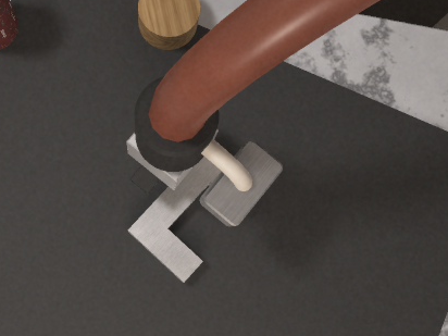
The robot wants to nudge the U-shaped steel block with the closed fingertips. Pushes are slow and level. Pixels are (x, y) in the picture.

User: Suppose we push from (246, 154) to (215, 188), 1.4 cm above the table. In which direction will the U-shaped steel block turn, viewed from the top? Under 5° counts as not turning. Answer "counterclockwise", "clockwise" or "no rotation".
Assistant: no rotation
